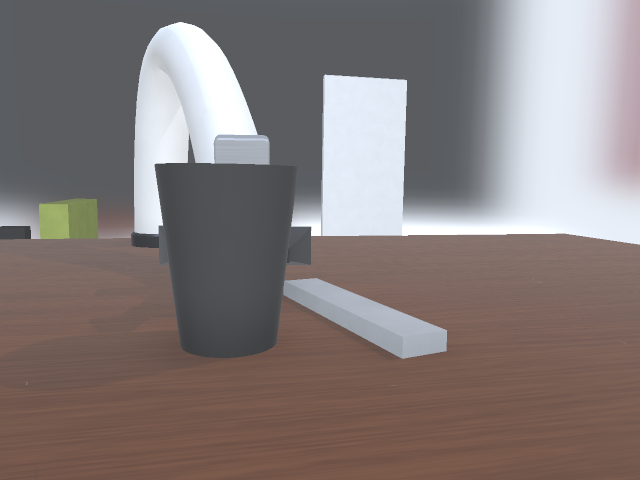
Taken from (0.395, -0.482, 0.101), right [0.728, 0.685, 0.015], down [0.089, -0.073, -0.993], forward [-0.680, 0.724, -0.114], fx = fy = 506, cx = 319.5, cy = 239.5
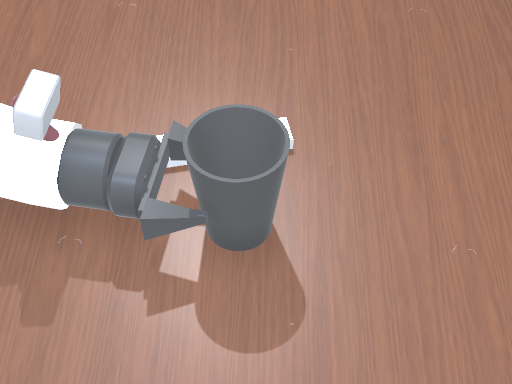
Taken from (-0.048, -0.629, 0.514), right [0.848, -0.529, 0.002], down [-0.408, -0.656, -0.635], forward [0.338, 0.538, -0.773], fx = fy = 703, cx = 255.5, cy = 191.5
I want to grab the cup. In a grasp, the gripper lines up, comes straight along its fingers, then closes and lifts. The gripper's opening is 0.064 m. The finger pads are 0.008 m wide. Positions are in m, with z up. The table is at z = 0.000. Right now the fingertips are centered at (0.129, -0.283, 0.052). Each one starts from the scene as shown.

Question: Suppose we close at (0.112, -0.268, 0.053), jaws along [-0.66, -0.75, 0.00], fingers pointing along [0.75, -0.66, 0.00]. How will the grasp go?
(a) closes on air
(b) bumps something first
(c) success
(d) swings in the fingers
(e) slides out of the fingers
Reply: a

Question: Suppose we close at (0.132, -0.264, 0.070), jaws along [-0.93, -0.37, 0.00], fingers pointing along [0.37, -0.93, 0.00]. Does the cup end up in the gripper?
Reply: No.
